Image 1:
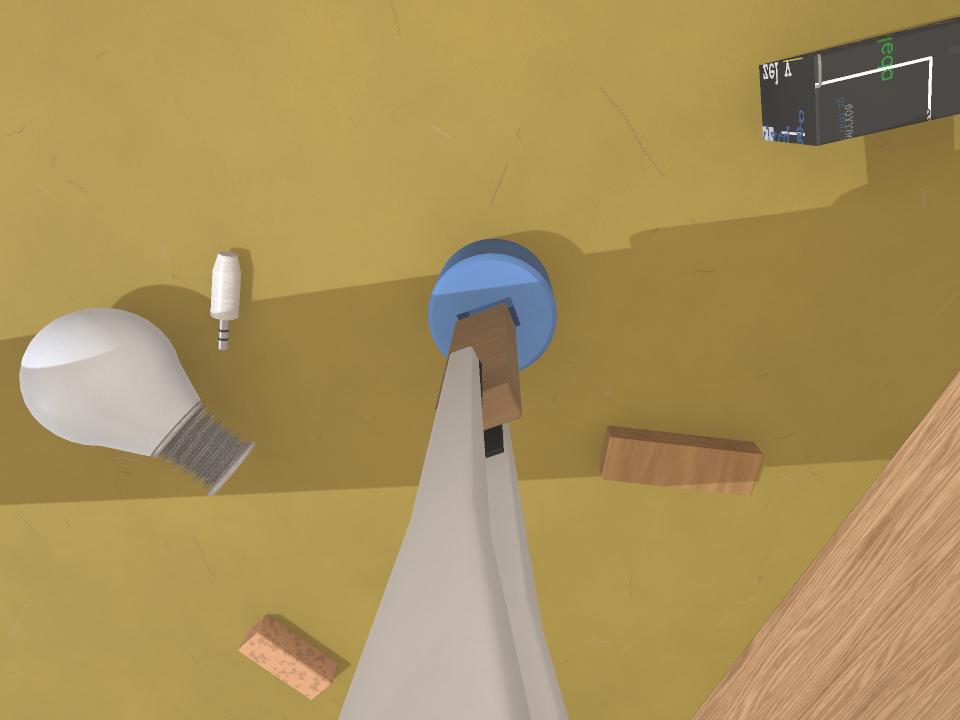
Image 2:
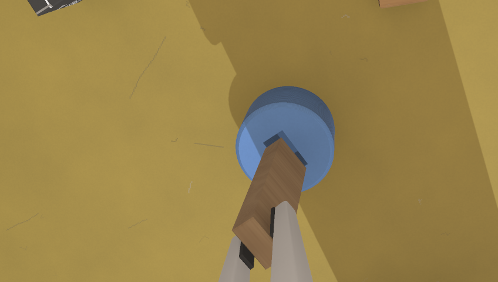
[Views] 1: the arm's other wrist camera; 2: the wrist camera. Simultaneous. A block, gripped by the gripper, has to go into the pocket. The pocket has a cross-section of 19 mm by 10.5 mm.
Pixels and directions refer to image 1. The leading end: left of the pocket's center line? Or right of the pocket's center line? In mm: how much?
left, 0.9 mm

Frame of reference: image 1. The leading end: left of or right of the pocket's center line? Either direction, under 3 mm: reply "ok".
ok

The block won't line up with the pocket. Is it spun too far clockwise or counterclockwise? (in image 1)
It's spun 2° too far counterclockwise.

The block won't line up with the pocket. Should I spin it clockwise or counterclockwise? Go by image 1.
Spin it 2° clockwise.

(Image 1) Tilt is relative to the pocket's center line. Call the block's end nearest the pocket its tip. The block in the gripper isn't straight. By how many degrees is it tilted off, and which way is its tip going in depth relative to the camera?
2°, tip away from the camera

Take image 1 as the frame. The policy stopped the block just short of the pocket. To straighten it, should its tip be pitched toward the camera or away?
Its tip should be pitched toward the camera.

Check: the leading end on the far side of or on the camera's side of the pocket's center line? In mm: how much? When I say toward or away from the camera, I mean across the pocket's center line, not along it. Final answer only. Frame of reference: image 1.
far side, 0.4 mm
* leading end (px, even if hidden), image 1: (485, 323)
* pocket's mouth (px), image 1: (488, 320)
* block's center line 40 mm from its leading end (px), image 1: (482, 366)
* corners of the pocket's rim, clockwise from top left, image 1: (456, 315), (510, 296), (520, 325), (467, 342)
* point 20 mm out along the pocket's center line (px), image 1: (486, 340)
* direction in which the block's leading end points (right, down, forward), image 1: [0.03, -0.34, 0.94]
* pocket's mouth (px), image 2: (285, 153)
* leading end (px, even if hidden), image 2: (285, 157)
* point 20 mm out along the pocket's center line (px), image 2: (281, 172)
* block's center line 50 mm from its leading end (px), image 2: (268, 214)
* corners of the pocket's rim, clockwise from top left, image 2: (262, 142), (282, 130), (307, 163), (288, 175)
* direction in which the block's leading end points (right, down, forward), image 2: [0.18, -0.37, 0.91]
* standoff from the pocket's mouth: 3.1 mm
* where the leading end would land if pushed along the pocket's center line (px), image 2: (286, 155)
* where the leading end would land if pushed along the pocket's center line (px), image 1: (485, 320)

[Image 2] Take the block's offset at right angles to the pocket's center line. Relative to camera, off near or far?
Far

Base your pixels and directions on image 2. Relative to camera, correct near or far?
Near
